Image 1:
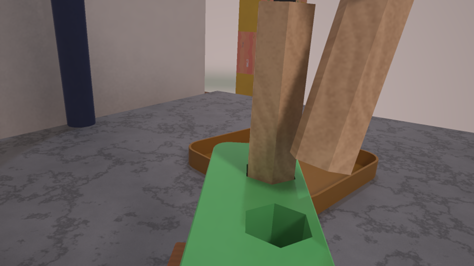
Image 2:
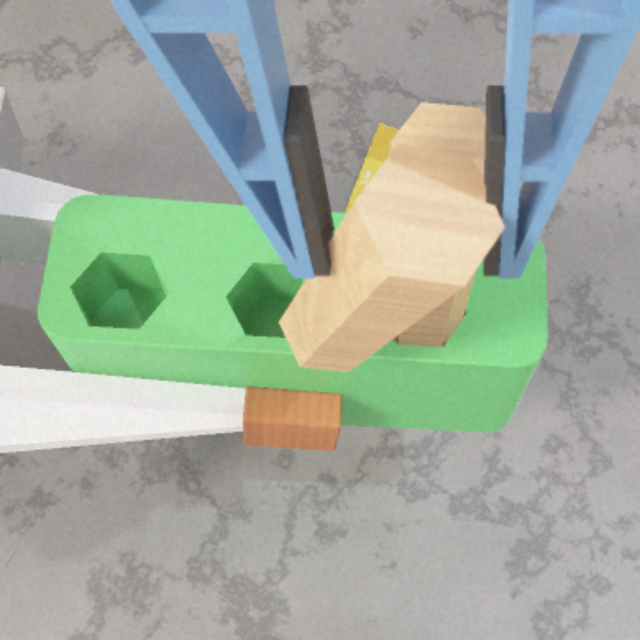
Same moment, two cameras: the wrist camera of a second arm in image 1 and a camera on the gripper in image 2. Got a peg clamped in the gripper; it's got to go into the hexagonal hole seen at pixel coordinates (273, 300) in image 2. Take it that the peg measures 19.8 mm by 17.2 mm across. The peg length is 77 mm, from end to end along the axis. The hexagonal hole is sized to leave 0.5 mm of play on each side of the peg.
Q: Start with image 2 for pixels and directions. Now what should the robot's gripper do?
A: Tilt the peg's rear end 9.2° to the left and 15.4° further from the camera, pivoting on its tip. Move the peg 11 mm to the left and 15 mm further from the camera. Then guide it straight in.
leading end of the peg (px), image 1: (318, 163)
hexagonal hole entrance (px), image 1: (277, 223)
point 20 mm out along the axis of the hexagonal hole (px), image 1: (284, 159)
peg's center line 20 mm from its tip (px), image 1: (340, 101)
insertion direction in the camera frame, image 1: [-0.05, 0.94, 0.34]
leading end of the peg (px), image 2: (327, 328)
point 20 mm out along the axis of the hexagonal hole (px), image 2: (266, 254)
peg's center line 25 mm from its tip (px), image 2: (351, 302)
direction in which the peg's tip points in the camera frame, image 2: [-0.32, 0.10, 0.94]
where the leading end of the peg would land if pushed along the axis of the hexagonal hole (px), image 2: (328, 355)
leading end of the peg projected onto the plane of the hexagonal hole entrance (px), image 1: (313, 201)

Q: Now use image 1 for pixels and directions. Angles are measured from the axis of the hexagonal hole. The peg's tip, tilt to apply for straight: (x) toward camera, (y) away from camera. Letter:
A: y

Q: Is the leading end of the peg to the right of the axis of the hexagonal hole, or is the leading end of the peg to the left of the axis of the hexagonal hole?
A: right

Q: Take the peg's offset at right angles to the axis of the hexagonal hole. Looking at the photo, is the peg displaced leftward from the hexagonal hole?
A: No
